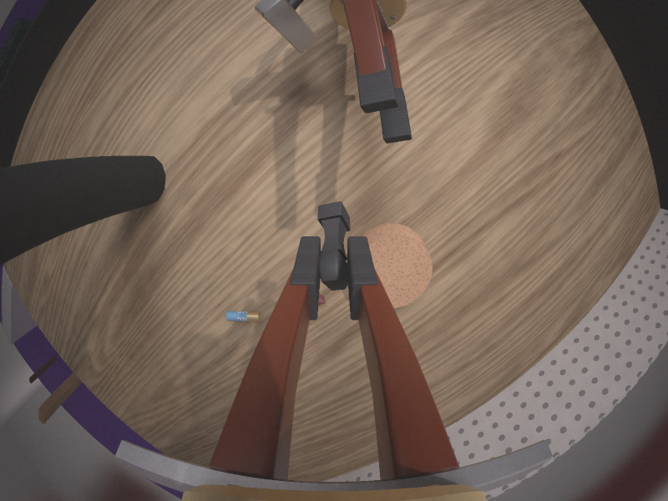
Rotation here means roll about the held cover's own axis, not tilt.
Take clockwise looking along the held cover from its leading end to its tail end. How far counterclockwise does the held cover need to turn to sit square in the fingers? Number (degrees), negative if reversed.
18.8
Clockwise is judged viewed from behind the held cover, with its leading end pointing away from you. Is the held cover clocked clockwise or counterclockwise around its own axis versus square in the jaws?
Counterclockwise
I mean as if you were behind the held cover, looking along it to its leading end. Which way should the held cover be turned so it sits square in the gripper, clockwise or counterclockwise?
Clockwise
